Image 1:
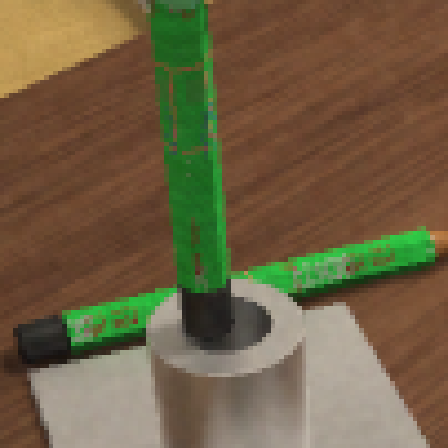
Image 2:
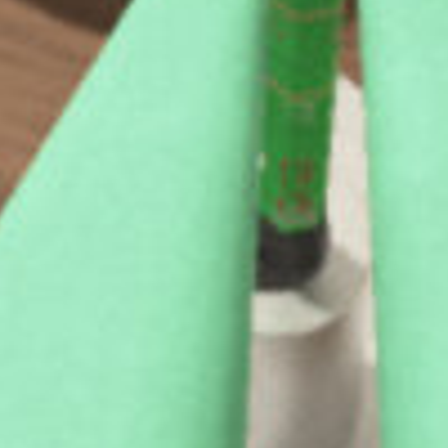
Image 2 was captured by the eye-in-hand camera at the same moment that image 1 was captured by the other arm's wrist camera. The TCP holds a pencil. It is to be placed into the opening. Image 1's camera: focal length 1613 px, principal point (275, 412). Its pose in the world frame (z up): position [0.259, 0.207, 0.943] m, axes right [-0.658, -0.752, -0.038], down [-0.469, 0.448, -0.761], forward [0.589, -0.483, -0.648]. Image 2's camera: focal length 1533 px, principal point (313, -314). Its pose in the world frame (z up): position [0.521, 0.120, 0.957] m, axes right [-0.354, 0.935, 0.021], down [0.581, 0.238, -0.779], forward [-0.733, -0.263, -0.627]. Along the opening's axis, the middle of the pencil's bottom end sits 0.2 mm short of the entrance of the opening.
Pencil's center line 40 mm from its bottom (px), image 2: (303, 42)
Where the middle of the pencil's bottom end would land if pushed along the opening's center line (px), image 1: (208, 329)
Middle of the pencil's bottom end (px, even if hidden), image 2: (290, 249)
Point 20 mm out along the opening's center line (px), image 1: (218, 220)
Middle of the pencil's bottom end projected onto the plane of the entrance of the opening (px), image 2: (290, 250)
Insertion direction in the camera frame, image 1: [0.04, 0.76, 0.65]
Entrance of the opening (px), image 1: (225, 324)

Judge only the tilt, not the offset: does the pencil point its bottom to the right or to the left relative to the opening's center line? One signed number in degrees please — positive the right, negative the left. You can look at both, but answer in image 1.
+0.6
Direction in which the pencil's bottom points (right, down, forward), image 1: [0.05, 0.75, 0.66]
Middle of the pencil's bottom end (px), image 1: (208, 328)
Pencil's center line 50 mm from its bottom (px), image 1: (181, 48)

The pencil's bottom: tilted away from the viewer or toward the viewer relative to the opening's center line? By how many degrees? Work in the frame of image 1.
Away, 1.1 degrees

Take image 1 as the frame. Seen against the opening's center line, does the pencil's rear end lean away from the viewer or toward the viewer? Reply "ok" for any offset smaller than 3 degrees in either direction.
ok
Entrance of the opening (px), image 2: (271, 237)
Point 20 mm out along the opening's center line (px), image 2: (272, 141)
